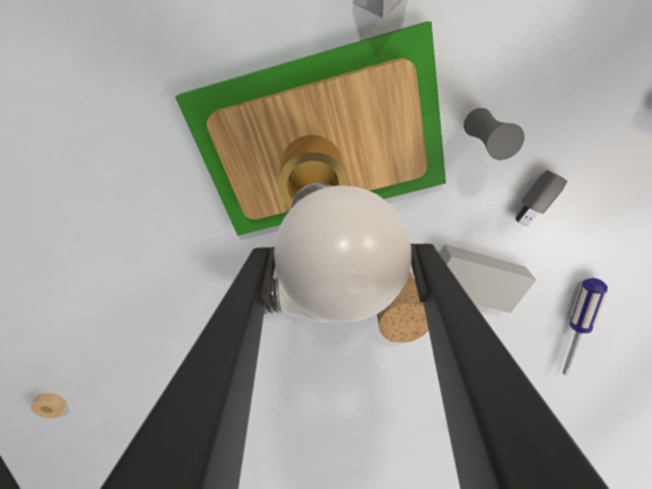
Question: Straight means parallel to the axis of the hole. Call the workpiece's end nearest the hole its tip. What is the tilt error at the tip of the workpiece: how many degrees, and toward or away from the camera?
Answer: 11° away from the camera
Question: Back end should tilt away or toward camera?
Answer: away
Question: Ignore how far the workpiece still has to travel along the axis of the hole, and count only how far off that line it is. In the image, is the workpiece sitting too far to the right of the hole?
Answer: Yes
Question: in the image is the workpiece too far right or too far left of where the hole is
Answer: too far right
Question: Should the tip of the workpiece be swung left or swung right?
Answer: It should be swung right.
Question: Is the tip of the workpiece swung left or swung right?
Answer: It's swung left.
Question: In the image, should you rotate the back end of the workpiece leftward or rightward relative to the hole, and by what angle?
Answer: Leftward, 7°
